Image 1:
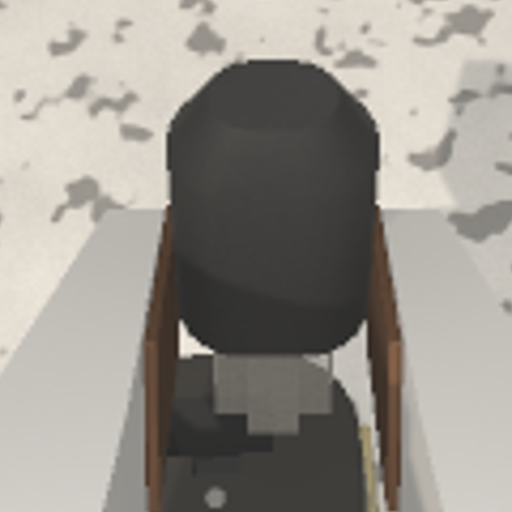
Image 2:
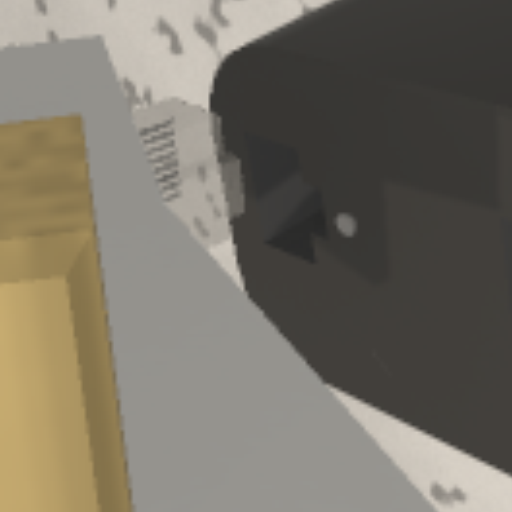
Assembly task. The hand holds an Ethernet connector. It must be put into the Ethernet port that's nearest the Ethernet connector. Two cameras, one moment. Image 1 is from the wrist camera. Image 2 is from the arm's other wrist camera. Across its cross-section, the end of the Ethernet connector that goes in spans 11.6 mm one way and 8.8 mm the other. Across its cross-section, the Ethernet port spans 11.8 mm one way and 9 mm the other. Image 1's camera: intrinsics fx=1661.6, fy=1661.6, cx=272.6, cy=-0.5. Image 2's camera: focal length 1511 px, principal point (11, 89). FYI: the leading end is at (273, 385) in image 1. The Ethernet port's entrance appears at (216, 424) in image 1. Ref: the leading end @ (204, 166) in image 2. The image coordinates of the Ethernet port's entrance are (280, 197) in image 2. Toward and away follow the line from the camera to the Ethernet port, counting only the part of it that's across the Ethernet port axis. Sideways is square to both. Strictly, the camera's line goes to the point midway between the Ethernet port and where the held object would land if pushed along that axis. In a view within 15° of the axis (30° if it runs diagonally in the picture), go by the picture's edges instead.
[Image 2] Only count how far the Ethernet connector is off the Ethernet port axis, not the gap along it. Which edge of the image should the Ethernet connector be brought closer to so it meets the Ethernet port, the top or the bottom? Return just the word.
bottom
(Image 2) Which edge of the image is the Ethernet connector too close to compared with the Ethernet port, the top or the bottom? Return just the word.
top
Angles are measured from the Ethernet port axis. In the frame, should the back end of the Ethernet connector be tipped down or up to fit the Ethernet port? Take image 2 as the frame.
down
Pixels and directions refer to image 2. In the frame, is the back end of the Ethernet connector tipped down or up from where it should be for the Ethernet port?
up
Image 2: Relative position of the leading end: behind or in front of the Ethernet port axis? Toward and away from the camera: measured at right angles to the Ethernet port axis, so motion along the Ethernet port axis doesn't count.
in front
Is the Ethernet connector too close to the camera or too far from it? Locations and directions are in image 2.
Too close
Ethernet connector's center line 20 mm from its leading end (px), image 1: (273, 273)
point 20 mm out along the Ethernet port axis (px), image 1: (192, 330)
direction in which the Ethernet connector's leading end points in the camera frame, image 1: [0.00, 0.70, 0.72]
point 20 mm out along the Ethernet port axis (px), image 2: (109, 296)
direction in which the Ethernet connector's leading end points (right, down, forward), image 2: [0.85, -0.29, 0.44]
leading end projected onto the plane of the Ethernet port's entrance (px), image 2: (267, 131)
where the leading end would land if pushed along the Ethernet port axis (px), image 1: (279, 419)
